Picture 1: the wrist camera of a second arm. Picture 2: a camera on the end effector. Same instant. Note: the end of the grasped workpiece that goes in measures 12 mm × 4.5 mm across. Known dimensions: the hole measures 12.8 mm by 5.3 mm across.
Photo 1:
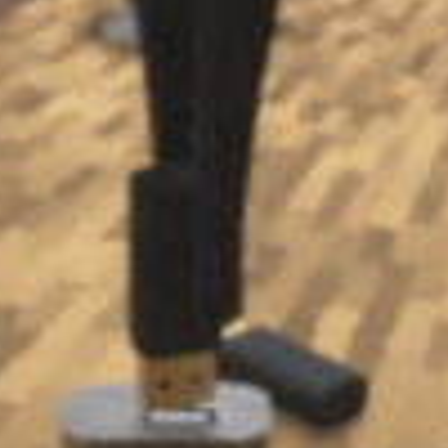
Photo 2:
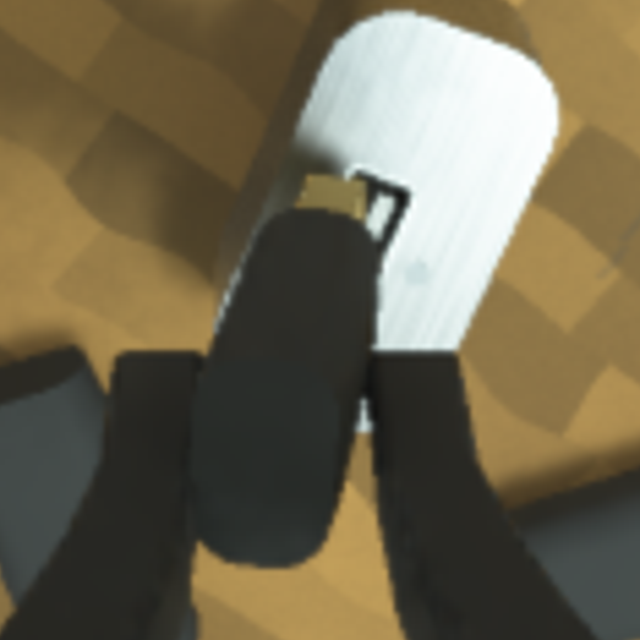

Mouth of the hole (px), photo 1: (179, 414)
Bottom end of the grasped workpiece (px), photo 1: (176, 402)
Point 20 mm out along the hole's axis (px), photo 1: (179, 305)
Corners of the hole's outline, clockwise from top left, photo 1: (141, 407), (218, 407), (218, 422), (140, 422)
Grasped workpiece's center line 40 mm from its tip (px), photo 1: (177, 184)
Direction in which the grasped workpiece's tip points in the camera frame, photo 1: [-0.05, 0.84, 0.54]
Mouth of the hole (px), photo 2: (354, 249)
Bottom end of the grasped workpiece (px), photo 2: (331, 249)
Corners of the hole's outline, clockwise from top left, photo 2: (354, 167), (416, 190), (353, 328), (293, 306)
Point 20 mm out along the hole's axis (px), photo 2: (364, 350)
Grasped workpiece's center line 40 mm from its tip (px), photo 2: (265, 456)
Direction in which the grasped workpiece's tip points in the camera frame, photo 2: [0.12, -0.34, 0.93]
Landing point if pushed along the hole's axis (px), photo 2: (330, 233)
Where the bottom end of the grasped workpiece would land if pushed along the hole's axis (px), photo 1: (176, 421)
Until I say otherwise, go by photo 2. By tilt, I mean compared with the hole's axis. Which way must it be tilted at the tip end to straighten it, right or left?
left
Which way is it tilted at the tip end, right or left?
right
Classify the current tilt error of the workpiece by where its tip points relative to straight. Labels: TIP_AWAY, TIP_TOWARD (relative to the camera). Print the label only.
TIP_AWAY
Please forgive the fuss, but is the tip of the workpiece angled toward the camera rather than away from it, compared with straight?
No
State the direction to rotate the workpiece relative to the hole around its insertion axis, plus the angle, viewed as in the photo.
clockwise, 19°
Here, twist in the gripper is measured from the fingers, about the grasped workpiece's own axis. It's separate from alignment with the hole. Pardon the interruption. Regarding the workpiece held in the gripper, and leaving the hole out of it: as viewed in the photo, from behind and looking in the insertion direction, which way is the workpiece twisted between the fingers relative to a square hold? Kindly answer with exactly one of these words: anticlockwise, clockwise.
clockwise
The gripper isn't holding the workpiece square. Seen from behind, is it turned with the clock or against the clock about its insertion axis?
It's turned with the clock.
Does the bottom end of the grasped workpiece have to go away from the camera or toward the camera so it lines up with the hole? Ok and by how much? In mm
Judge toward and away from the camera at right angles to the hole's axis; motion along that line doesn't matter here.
Away, 1.6 mm
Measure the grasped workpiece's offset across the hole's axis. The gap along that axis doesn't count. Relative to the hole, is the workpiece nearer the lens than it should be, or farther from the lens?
Nearer
